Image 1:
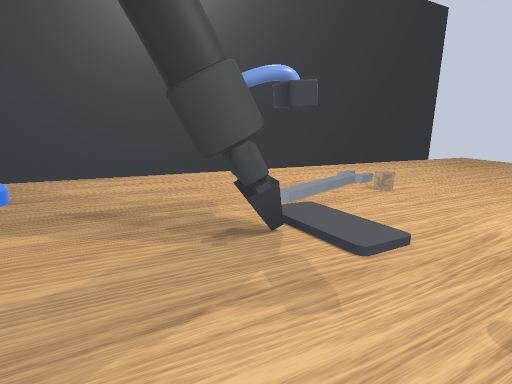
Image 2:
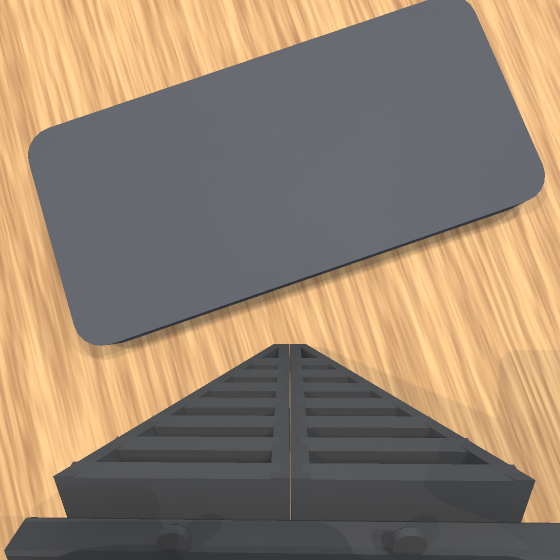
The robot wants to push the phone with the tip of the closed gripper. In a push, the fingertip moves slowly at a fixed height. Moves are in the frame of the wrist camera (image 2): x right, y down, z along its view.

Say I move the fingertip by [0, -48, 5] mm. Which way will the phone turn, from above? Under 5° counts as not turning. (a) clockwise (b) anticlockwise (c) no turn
c

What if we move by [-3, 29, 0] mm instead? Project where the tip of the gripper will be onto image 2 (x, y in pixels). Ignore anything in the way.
[280, 461]

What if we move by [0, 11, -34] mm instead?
[294, 455]
